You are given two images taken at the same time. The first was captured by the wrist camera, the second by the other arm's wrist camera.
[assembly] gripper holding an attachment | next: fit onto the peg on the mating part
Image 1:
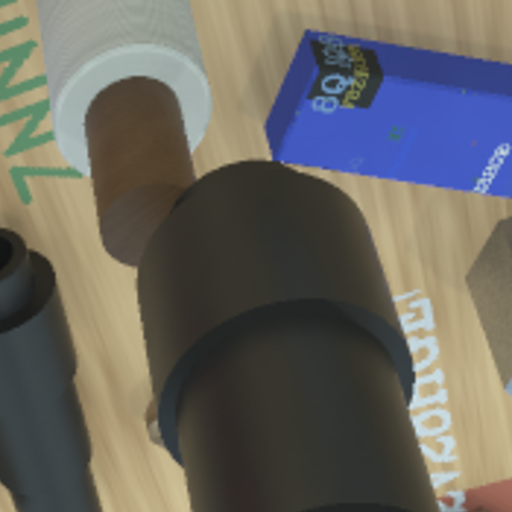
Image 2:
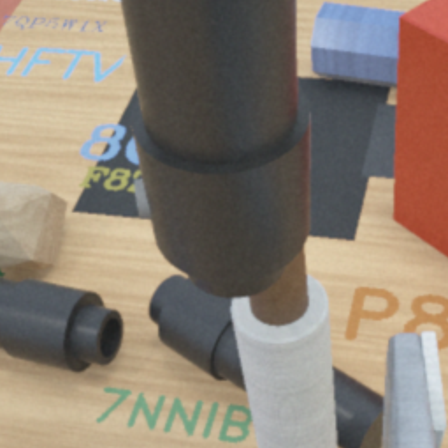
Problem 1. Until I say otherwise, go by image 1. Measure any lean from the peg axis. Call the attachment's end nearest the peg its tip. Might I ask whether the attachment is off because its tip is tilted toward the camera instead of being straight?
No
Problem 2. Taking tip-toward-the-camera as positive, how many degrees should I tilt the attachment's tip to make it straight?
3 degrees
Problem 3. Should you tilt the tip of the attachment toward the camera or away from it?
toward
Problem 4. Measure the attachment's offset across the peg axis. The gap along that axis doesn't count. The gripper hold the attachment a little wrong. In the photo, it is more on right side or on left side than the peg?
Right side
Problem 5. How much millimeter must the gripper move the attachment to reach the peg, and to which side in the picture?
9.3 mm to the left
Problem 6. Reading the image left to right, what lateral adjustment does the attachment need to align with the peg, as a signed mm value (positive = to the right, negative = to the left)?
-9.3 mm
